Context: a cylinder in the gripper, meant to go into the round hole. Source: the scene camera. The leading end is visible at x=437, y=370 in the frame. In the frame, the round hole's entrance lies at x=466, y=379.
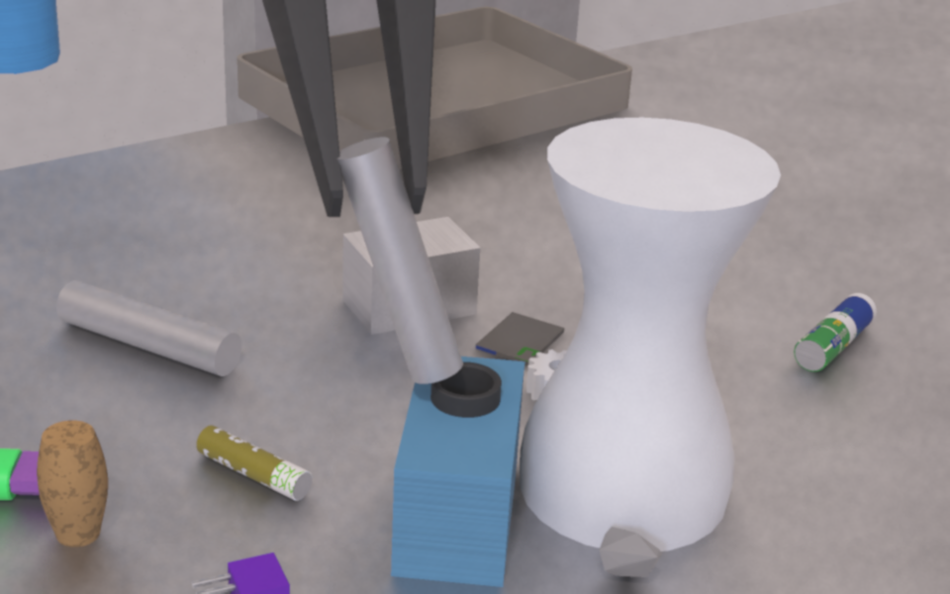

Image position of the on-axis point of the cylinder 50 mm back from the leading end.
x=389, y=227

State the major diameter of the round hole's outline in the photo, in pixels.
55 px

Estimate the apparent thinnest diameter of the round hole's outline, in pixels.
29 px

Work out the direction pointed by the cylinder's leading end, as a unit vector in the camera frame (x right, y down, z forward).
[0.29, 0.89, 0.36]

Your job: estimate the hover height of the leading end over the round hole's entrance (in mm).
4 mm

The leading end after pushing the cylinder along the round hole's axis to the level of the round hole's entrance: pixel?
x=436, y=381

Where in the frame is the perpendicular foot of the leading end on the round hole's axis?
x=467, y=368

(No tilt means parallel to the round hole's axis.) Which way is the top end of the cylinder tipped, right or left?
It's tipped left.

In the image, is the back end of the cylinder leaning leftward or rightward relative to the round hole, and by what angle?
Leftward, 19.6°

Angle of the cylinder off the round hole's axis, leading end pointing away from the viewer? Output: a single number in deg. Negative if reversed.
-7.0

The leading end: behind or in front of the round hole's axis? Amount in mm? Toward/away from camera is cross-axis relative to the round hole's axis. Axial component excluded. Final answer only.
In front, 2 mm

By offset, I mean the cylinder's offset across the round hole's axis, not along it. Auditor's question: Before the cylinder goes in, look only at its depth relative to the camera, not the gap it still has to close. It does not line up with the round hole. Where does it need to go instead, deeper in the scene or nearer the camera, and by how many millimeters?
Deeper in the scene, 2 mm

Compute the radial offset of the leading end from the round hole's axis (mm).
10 mm

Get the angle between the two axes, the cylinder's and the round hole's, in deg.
20.8 degrees
